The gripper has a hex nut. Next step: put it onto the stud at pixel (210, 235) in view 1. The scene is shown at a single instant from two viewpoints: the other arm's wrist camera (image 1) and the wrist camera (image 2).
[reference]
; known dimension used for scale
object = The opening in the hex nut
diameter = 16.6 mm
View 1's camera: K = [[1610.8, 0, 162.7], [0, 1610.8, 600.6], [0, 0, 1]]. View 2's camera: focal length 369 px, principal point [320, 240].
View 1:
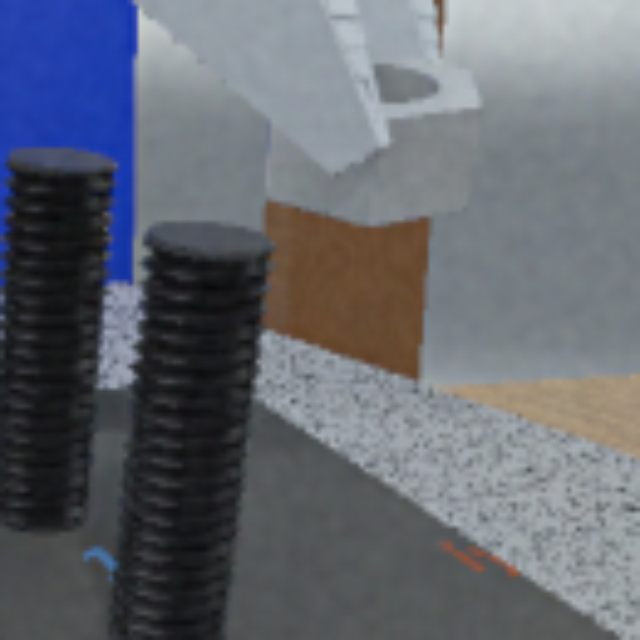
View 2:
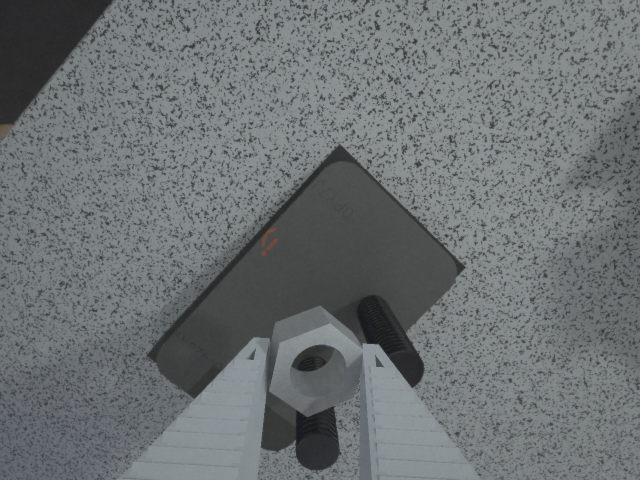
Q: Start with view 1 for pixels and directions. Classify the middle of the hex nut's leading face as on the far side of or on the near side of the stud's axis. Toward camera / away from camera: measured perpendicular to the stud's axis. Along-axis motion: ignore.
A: far side

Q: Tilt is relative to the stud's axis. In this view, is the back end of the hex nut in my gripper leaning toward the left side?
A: Yes

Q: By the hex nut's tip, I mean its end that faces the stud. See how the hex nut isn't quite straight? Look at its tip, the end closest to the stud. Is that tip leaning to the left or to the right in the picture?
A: Right

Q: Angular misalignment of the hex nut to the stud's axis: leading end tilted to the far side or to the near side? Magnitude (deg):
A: far side, 9°

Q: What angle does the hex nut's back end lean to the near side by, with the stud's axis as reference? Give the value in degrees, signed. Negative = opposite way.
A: 9

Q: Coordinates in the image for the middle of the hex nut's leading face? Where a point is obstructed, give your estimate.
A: [362, 185]

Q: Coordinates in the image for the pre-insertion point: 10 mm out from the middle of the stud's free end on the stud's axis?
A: [220, 149]

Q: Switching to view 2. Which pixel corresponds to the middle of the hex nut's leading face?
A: [309, 348]

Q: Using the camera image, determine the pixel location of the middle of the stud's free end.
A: [402, 372]

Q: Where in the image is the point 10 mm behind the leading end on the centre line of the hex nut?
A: [315, 364]

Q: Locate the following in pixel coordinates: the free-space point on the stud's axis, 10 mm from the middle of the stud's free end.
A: [410, 389]

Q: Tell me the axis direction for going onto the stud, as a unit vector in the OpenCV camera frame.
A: [-0.05, -0.21, 0.98]

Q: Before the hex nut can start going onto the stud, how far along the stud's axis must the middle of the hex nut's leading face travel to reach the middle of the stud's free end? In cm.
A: 0.24 cm

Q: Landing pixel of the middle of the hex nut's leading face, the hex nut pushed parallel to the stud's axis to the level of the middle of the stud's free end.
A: [309, 344]

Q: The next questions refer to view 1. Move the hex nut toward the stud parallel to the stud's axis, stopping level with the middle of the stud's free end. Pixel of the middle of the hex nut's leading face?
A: [360, 203]
